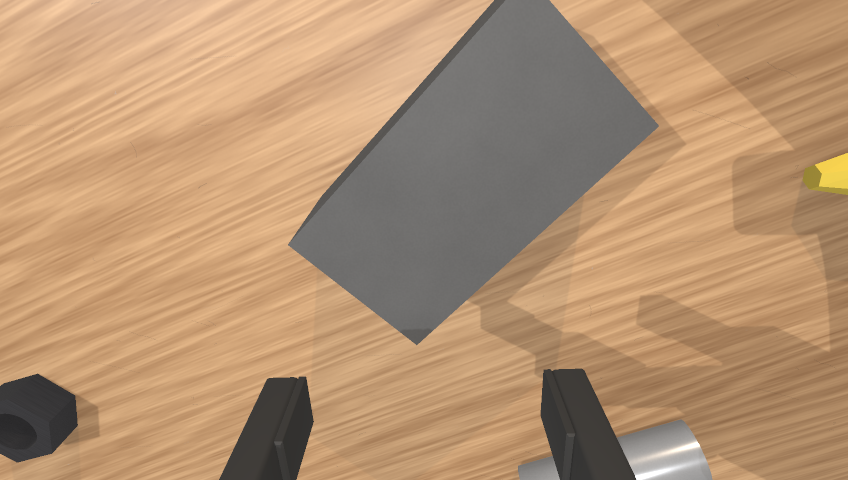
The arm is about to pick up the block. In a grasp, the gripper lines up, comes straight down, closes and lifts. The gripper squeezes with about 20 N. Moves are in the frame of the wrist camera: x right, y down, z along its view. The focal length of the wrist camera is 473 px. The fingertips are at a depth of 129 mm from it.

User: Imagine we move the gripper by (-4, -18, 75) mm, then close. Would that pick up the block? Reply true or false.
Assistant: false
